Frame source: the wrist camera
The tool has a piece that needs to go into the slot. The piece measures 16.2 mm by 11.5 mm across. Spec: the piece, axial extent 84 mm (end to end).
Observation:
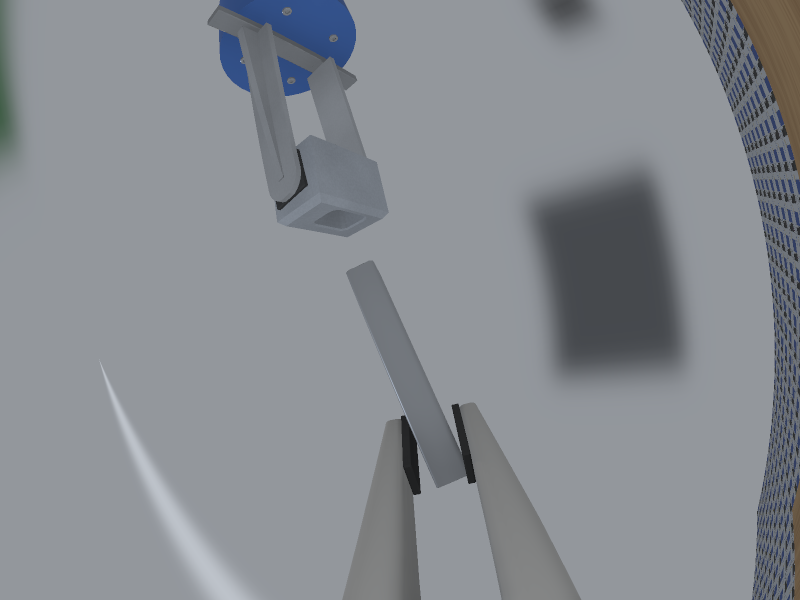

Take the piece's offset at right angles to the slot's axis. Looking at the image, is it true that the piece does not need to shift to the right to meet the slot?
Yes
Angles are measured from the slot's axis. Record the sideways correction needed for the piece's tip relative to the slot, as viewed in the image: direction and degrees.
Right, 9.7°
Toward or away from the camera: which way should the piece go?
Toward the camera
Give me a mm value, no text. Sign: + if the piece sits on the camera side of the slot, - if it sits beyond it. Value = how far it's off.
-7
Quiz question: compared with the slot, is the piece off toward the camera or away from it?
Away from it
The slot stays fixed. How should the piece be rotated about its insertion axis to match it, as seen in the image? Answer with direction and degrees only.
counterclockwise 31.0 degrees
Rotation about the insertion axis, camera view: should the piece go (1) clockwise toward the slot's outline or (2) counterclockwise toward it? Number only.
2
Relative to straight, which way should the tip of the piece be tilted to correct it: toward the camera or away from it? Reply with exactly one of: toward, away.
toward
